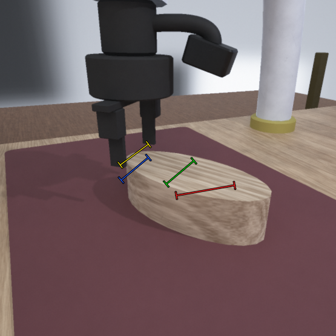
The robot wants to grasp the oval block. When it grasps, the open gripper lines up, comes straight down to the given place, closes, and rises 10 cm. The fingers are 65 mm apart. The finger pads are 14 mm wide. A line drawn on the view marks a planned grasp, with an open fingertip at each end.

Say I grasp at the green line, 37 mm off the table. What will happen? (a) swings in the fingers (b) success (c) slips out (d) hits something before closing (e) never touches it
d
